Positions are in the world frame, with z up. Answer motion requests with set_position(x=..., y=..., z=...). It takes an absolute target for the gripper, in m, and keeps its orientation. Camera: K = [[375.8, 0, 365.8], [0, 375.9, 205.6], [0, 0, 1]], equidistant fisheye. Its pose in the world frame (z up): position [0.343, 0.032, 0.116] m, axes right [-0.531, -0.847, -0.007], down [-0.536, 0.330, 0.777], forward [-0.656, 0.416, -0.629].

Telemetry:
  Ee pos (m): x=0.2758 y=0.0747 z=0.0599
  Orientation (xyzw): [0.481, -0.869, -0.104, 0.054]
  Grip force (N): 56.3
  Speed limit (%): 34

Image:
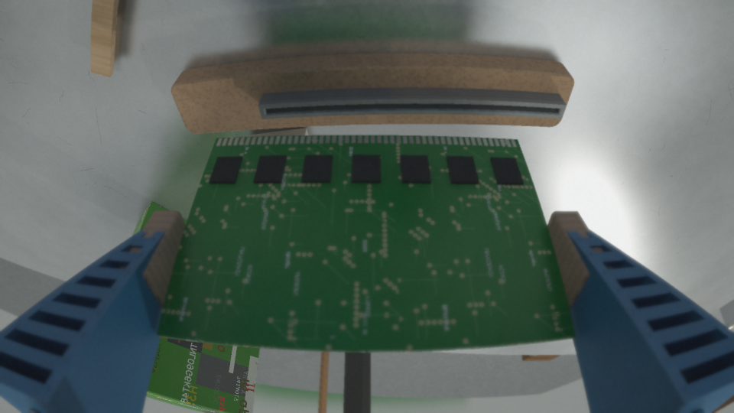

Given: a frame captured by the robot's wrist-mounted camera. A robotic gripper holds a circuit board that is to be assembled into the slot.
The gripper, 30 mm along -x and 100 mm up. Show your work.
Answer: Now at x=0.2758 y=0.0747 z=0.0599
Move by x=-0.0300 y=0.0000 z=0.1000
x: 0.2758 - 0.0300 = 0.2458
y: 0.0747 + 0.0000 = 0.0747
z: 0.0599 + 0.1000 = 0.1599
Answer: set_position(x=0.2458, y=0.0747, z=0.1599)
